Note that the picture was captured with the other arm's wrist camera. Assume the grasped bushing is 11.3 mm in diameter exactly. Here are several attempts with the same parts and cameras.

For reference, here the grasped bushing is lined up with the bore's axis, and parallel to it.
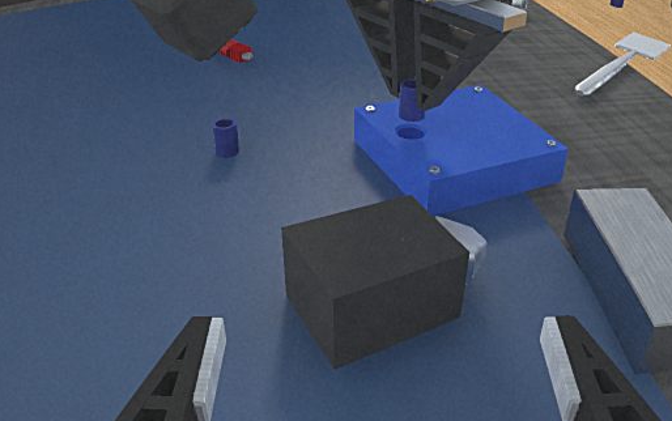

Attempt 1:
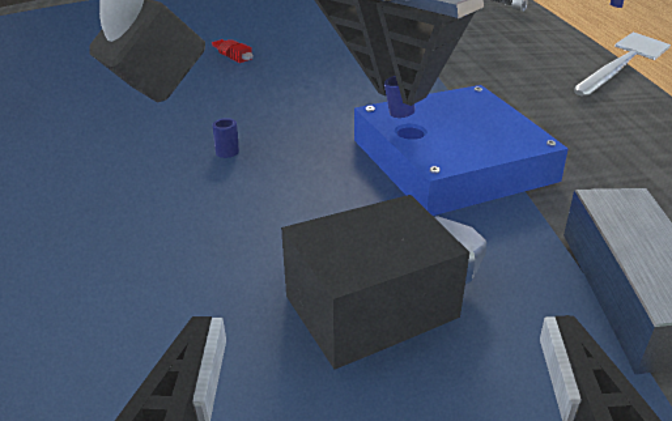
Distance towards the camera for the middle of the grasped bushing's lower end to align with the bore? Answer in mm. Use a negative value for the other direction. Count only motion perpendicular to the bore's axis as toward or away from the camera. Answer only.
2.2
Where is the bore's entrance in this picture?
(410, 131)
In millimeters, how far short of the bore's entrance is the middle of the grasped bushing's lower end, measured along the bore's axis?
8.3 mm

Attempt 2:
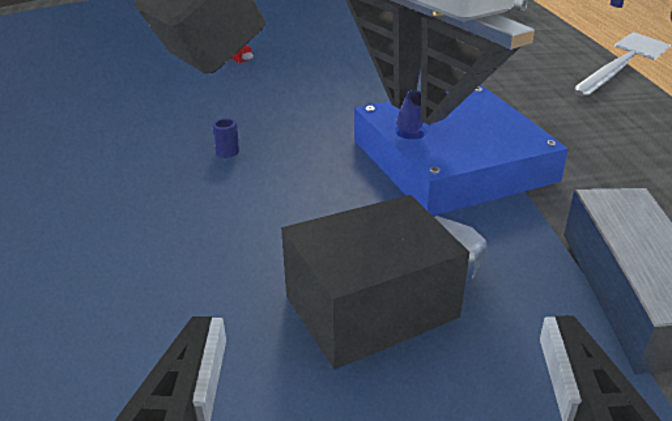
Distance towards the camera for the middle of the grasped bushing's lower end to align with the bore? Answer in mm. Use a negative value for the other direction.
-1.2
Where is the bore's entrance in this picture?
(410, 131)
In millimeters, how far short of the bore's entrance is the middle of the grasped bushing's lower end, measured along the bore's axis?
4.2 mm

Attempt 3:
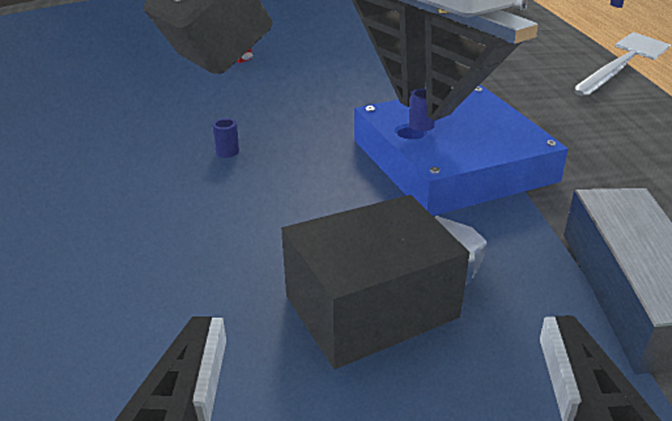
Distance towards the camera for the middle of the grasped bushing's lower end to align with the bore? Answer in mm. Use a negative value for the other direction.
-0.1
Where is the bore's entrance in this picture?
(410, 131)
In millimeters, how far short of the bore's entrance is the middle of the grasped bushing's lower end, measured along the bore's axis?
3.5 mm

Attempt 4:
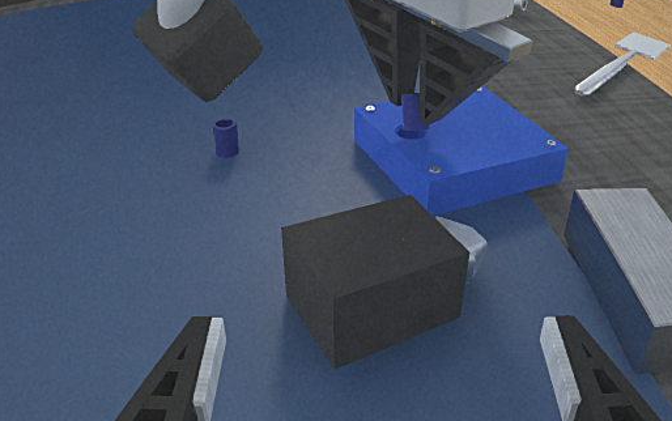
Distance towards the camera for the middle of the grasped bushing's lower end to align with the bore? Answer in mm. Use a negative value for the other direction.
-4.0
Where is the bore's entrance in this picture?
(410, 131)
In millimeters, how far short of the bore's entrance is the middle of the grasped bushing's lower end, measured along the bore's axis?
3.6 mm

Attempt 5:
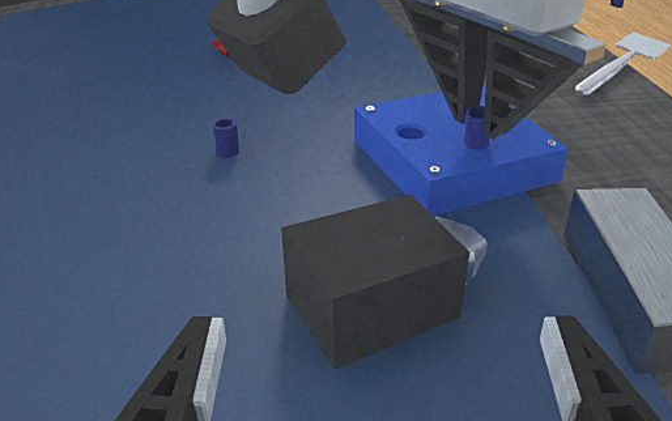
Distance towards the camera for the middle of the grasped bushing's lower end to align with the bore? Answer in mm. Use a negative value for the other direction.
-7.6
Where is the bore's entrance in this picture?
(410, 131)
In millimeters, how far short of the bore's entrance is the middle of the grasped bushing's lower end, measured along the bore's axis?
2.2 mm

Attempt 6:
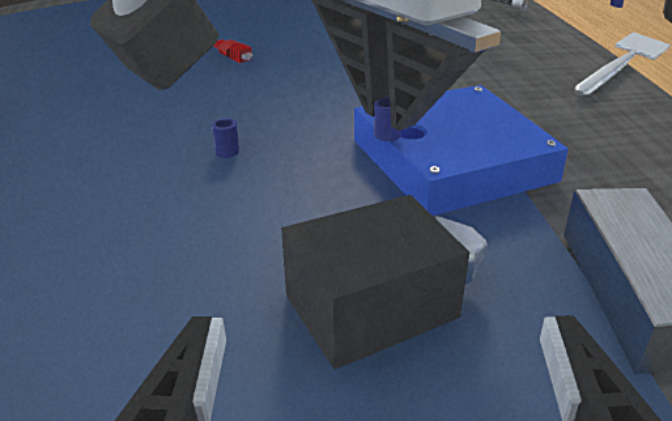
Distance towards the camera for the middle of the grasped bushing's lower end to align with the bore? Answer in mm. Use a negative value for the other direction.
-9.4
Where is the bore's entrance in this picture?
(410, 131)
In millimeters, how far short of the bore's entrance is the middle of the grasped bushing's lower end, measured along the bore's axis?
2.6 mm

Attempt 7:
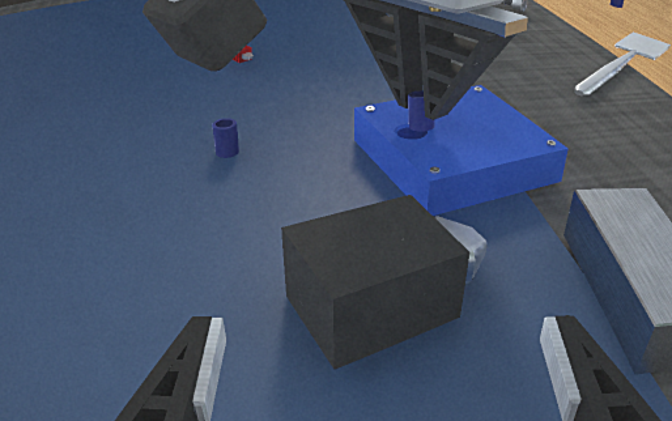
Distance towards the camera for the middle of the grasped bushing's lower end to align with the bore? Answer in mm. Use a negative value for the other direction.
3.2
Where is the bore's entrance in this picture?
(410, 131)
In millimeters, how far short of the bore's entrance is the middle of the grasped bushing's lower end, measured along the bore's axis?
1.0 mm
